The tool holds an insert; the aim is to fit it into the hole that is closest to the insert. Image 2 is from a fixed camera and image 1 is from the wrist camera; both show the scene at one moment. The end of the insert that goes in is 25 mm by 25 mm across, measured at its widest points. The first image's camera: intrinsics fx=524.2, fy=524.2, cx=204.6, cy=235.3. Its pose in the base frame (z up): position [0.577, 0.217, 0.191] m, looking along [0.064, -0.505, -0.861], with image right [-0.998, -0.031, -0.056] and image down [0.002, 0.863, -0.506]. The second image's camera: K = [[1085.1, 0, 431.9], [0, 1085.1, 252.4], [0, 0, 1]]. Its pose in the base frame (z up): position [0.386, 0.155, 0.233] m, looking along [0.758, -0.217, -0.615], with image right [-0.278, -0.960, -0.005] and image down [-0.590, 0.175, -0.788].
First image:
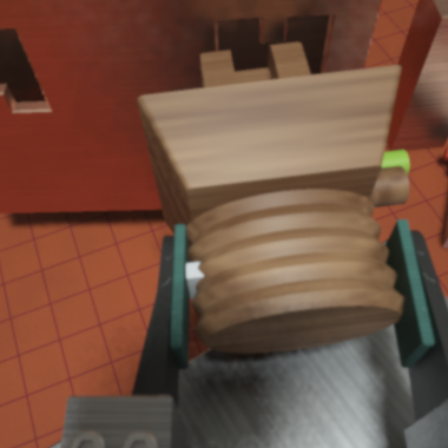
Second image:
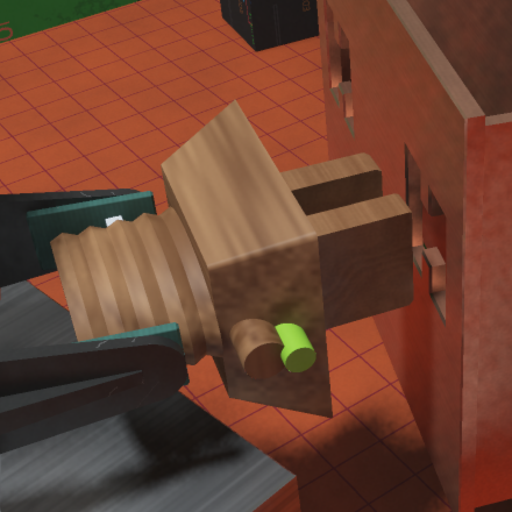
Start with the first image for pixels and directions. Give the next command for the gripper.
Swing the insert's rear end 7° left, pivoting on its tip. Shift the insert 6 mm right. Then guide it straight in.
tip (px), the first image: [249, 83]
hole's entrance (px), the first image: [271, 64]
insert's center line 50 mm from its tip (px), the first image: [283, 245]
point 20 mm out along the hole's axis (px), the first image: [275, 120]
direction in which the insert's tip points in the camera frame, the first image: [-0.11, -0.85, 0.51]
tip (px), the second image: [391, 227]
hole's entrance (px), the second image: [424, 234]
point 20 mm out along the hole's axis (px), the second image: [335, 251]
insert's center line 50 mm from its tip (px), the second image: [167, 286]
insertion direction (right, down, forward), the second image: [0.95, -0.19, 0.23]
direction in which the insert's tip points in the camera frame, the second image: [0.91, -0.25, 0.32]
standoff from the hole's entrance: 6 mm
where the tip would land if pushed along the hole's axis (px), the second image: [416, 222]
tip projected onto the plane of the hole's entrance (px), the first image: [248, 68]
